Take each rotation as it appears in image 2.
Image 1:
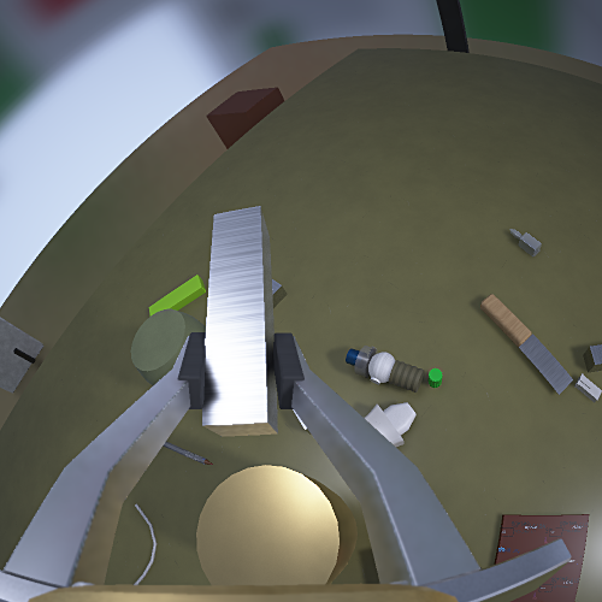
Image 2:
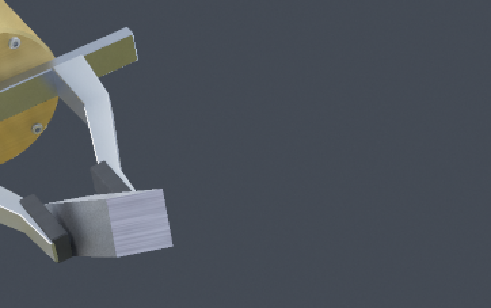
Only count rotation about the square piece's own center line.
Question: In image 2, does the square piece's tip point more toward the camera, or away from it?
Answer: toward
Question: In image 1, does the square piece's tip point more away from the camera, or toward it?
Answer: away
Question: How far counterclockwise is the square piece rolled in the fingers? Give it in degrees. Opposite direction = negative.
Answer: -15
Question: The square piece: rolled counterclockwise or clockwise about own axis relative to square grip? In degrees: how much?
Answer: 15° clockwise
